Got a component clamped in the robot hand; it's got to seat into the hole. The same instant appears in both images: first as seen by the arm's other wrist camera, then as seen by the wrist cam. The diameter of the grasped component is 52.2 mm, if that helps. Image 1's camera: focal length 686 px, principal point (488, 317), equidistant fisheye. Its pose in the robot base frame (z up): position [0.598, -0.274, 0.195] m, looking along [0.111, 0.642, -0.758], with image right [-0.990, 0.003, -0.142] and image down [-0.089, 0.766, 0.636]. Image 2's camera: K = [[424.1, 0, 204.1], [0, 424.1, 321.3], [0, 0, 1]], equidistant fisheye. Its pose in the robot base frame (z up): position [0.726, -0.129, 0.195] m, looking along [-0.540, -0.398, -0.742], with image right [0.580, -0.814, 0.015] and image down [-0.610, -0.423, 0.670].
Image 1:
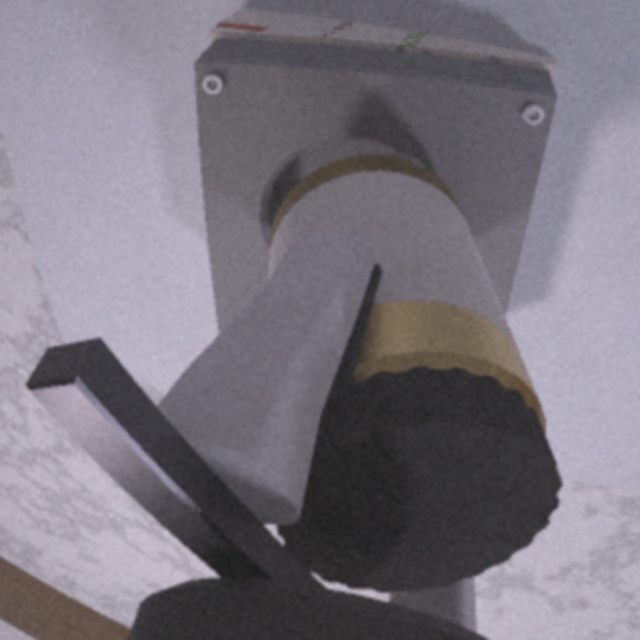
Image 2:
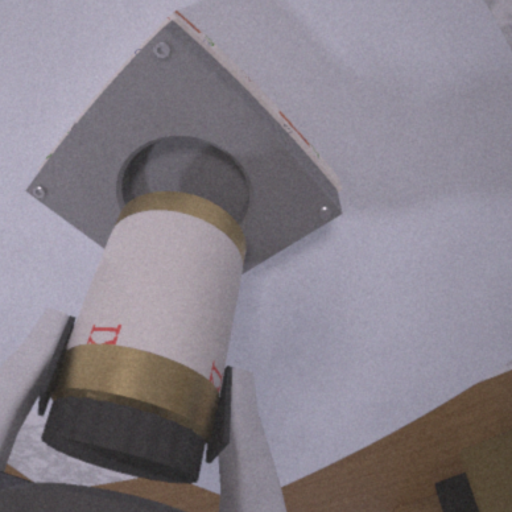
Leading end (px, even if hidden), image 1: (367, 239)
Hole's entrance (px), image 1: (356, 225)
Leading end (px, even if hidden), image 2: (181, 235)
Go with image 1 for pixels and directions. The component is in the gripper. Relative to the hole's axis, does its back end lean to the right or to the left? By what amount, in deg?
Right, 10°
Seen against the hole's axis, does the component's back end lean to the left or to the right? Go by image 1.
Right
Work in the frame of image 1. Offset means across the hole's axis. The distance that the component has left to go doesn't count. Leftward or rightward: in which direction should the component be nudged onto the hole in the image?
Leftward
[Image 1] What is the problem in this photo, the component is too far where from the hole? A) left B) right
B
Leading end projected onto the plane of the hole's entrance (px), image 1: (372, 208)
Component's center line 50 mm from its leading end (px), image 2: (149, 347)
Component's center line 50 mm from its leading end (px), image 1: (390, 364)
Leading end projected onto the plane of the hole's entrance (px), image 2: (187, 213)
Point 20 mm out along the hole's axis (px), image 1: (348, 266)
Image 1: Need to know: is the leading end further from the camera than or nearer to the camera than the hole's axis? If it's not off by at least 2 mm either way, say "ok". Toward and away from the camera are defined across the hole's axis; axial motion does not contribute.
Nearer
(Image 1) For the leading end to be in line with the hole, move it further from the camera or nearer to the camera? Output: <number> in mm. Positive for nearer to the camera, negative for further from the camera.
-7
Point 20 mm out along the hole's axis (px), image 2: (175, 227)
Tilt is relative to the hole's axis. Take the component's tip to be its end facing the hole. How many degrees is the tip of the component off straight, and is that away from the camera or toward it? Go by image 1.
5°, away from the camera
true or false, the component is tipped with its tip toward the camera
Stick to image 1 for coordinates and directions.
false
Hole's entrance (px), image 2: (183, 198)
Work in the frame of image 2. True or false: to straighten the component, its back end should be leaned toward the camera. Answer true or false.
true
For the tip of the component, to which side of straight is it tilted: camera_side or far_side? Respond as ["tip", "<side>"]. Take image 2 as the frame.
["tip", "camera_side"]
